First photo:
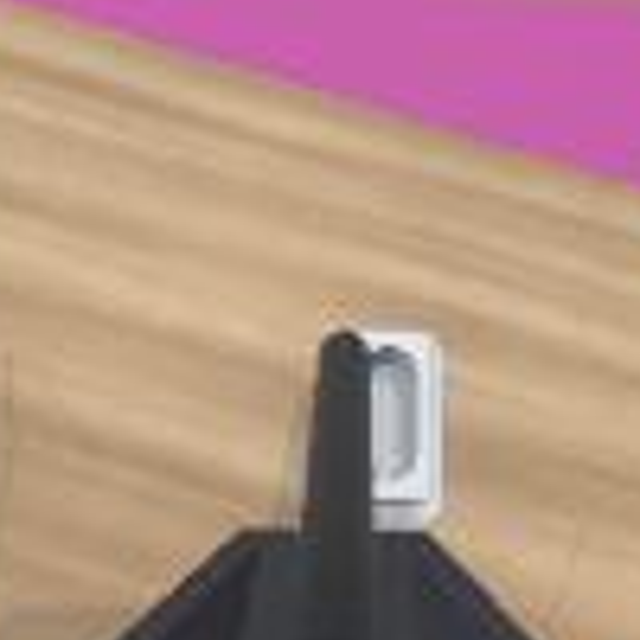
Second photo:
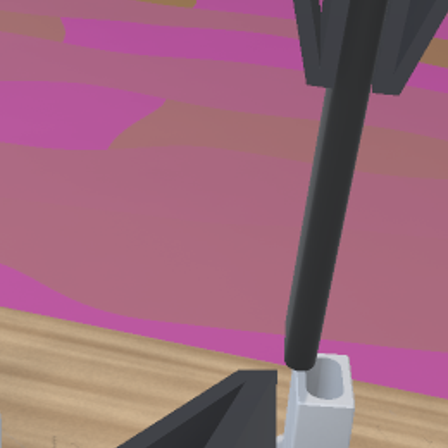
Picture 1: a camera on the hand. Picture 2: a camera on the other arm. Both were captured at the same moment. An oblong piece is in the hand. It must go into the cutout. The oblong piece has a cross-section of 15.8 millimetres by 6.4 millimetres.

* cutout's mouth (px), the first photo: [388, 414]
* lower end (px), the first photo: [343, 394]
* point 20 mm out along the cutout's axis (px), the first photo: [391, 398]
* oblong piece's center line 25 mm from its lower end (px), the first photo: [340, 456]
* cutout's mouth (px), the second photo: [324, 377]
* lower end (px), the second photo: [300, 340]
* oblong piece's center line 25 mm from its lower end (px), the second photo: [317, 252]
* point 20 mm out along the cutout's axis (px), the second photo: [336, 287]
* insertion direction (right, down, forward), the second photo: [-0.16, 0.94, 0.30]
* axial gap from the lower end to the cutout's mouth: 7.0 mm
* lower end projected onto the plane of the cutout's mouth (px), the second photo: [296, 371]
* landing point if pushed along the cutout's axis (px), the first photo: [343, 399]

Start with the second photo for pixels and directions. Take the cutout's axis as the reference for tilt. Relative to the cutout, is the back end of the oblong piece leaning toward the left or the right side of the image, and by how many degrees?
Toward the right side, 2 degrees

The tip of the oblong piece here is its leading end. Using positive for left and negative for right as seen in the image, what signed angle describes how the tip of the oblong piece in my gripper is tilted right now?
2°

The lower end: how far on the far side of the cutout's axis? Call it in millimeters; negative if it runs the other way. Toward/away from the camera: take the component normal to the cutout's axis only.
+1.0

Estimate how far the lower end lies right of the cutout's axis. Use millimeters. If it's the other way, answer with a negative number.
-5.7

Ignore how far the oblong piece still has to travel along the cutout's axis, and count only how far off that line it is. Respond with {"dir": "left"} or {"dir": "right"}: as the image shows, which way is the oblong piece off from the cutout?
{"dir": "left"}

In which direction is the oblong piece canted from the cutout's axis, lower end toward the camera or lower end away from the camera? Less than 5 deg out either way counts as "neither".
away

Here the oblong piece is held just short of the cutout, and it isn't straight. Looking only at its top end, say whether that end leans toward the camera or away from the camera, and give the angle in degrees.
Toward the camera, 21°

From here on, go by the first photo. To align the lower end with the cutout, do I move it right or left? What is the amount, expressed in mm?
5.5 mm right
